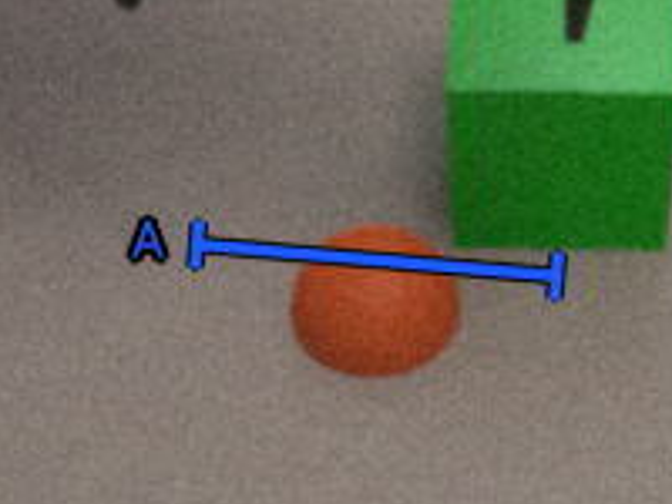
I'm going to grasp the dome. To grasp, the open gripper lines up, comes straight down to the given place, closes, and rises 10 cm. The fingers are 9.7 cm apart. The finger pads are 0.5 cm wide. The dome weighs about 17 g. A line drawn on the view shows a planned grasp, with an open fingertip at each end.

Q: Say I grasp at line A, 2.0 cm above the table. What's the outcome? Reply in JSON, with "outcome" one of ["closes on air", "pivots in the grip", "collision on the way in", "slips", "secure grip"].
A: {"outcome": "slips"}
